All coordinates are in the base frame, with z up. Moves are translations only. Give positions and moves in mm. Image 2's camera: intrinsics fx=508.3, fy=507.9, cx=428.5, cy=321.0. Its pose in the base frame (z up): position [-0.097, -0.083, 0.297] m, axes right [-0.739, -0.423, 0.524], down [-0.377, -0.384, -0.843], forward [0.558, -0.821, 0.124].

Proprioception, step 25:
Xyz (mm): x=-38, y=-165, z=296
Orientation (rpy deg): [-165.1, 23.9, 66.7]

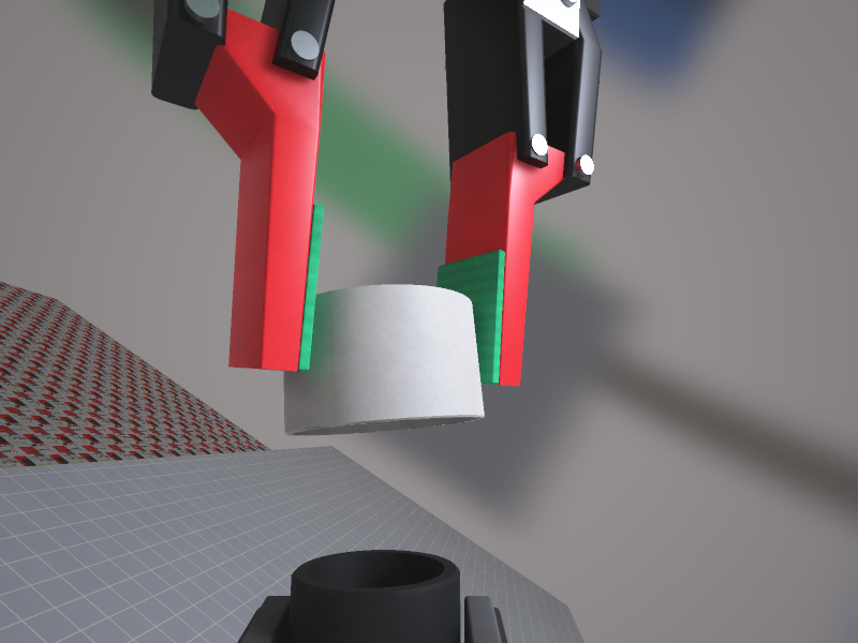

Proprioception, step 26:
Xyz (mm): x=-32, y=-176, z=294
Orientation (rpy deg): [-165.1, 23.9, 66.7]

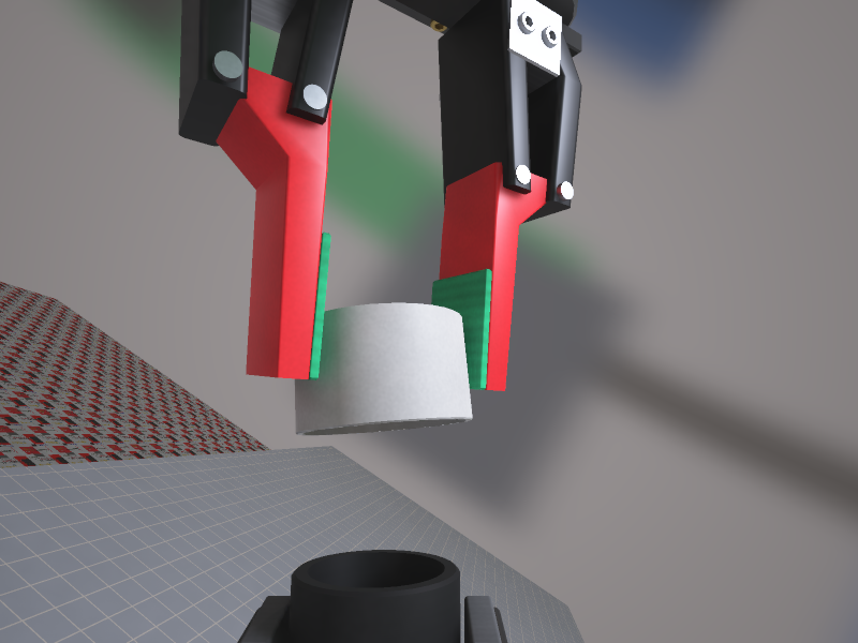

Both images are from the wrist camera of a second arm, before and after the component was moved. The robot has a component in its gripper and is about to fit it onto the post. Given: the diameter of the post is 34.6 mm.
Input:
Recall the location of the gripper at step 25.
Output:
x=-38, y=-165, z=296

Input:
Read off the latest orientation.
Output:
[-165.1, 23.9, 66.7]

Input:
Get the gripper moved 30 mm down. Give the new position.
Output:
x=-32, y=-176, z=264
